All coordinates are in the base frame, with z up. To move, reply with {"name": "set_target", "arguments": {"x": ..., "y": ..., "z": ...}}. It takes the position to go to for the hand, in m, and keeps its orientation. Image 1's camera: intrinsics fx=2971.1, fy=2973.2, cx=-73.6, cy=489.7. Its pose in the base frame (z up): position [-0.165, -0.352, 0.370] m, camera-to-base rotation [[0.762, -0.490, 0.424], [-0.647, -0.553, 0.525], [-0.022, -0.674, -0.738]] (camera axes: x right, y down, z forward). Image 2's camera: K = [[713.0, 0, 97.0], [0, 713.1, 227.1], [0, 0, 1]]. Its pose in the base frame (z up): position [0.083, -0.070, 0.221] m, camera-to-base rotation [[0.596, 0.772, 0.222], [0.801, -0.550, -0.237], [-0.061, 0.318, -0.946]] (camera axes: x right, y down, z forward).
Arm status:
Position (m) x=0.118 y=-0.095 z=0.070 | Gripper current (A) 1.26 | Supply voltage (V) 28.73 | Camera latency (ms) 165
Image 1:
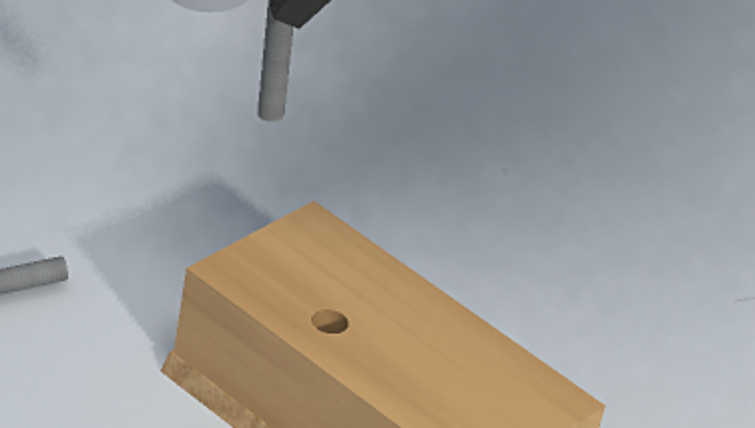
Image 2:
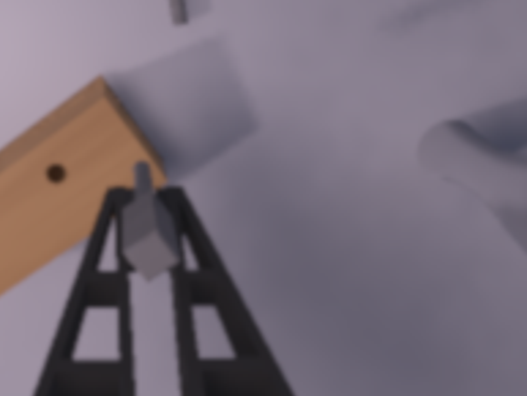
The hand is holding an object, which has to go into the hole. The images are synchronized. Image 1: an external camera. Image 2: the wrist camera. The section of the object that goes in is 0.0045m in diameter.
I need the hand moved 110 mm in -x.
{"name": "set_target", "arguments": {"x": 0.008, "y": -0.095, "z": 0.070}}

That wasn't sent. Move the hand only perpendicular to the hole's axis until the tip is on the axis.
{"name": "set_target", "arguments": {"x": 0.112, "y": -0.120, "z": 0.071}}
